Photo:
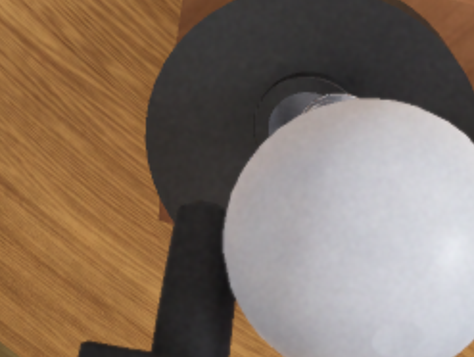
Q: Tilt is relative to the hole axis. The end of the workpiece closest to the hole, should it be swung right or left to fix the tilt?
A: It should be swung right.
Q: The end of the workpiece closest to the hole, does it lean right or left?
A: It leans left.
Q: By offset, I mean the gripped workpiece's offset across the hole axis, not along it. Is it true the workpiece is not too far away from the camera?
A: Yes
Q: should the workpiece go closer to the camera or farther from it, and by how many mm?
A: farther from the camera, 7.7 mm
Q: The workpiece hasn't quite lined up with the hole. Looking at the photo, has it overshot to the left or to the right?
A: It has overshot to the right.
